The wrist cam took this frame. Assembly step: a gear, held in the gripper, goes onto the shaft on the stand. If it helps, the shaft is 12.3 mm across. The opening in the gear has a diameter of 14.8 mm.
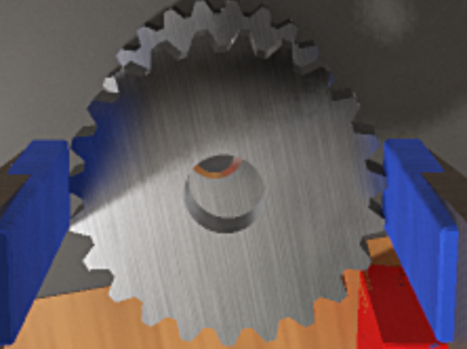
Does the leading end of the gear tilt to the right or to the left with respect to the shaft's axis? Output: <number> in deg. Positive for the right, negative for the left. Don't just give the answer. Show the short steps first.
Leading end at [227, 180]
10 mm back along its center line: [223, 198]
If it were straight, that would be at [225, 199]
The difference has a component of 2.1 px to the left
At about 5.64 px/mm, that's 2.1 / 5.64 = 0.4 mm
Its tail end leans asin(0.4 / 10) = 2° that way, so its leading end points to the right
Final answer: 2

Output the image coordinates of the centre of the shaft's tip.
[214, 153]

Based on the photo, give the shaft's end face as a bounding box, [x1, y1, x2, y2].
[194, 134, 234, 172]

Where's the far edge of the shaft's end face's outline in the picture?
[212, 172]

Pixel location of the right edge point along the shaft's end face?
[234, 156]

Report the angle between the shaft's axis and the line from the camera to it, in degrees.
18

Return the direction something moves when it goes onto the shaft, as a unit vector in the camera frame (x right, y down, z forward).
[0.01, -0.14, 0.99]

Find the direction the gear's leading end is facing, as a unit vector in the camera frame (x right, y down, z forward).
[0.05, -0.13, 0.99]

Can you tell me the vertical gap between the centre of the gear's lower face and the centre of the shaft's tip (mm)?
15.7

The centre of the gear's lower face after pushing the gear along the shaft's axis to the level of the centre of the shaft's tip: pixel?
[229, 154]
